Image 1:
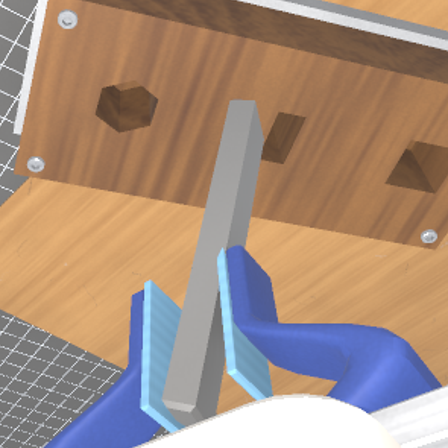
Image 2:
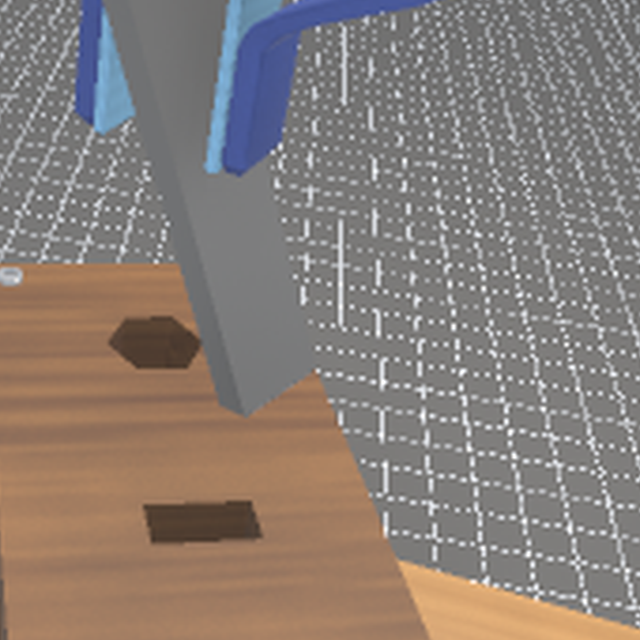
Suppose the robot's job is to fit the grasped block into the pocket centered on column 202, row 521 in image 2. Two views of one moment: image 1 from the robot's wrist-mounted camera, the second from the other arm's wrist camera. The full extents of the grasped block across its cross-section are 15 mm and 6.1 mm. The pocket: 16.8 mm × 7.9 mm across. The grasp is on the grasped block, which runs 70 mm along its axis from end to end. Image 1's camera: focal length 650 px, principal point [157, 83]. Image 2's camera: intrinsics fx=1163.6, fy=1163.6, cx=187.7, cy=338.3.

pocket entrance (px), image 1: [281, 138]
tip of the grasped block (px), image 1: [248, 117]
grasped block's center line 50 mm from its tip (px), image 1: [208, 312]
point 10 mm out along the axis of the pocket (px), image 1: [288, 162]
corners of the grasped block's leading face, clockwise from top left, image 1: [235, 99], [252, 100], [260, 134], [243, 133]
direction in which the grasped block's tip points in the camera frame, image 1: [0.24, -0.74, 0.63]
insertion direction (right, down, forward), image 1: [-0.03, -0.54, 0.84]
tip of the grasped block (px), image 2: [269, 391]
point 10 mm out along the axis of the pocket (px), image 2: [211, 473]
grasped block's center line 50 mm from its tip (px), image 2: [189, 87]
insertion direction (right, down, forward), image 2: [-0.12, 0.79, 0.60]
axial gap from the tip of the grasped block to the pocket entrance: 1.2 cm
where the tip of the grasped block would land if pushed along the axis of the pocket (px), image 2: [257, 446]
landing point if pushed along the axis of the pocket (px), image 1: [241, 91]

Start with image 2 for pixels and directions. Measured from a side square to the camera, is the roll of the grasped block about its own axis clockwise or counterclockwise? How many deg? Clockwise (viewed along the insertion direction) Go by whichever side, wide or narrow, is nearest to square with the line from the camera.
counterclockwise, 34 degrees

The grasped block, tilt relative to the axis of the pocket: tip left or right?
right

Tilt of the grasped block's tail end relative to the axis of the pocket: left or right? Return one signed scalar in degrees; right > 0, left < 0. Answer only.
-22

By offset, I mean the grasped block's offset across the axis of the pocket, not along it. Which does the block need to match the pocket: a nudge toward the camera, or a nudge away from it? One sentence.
It needs a nudge toward the camera.

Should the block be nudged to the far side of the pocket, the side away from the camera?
No

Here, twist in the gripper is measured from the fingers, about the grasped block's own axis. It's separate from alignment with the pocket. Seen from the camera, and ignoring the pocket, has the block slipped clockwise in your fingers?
Yes

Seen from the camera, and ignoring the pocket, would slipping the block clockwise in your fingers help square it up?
No

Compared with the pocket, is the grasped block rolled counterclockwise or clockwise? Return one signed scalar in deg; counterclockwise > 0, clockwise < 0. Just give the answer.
+29

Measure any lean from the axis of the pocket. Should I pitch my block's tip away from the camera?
Yes.

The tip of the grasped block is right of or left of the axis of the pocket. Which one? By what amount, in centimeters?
right, 0.6 cm

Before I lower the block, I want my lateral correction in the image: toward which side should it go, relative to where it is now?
The left.
